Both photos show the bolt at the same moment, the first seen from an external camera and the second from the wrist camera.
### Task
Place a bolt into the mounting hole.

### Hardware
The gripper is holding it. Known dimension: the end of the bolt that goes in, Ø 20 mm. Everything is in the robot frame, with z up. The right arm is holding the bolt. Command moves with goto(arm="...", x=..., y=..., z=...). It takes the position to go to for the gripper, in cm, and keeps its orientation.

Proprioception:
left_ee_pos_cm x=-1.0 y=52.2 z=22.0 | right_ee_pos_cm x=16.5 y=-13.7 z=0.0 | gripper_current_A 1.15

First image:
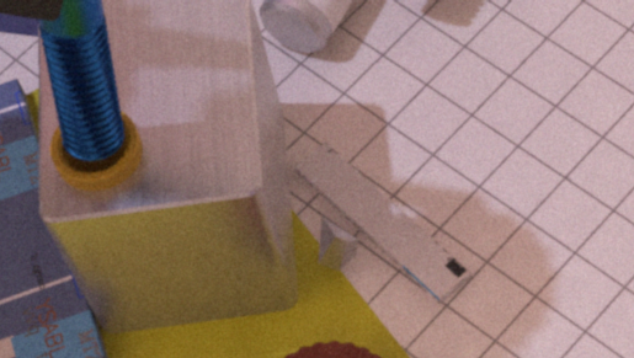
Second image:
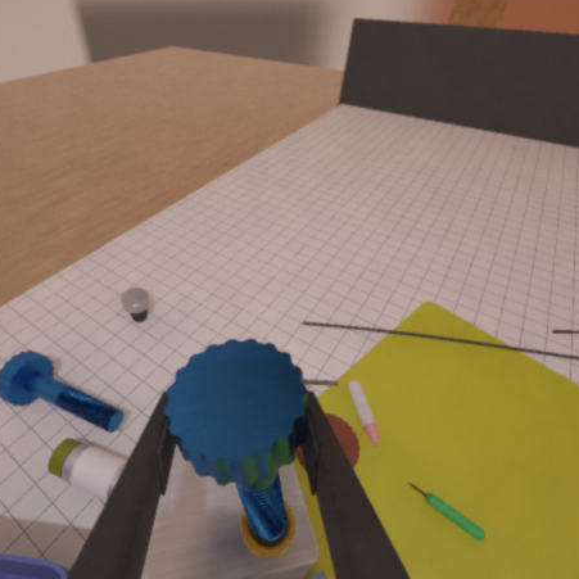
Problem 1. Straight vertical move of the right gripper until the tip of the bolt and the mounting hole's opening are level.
goto(arm="right", x=16.5, y=-13.7, z=-0.2)
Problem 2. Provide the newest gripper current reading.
1.15 A
